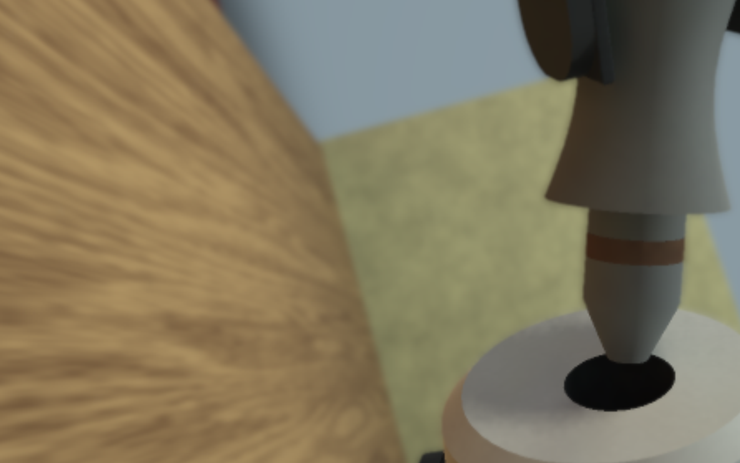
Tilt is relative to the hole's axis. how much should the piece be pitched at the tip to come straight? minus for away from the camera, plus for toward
-13°
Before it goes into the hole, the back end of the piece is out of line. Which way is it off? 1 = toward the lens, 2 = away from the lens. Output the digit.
2
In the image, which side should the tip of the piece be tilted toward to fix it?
Right
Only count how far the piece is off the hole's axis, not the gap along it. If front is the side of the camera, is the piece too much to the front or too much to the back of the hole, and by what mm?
Too much to the back, 2.1 mm.
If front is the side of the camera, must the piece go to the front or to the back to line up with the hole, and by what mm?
To the front, 2.1 mm.
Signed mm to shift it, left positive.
0.9 mm
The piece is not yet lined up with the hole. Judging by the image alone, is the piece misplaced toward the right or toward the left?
Toward the right
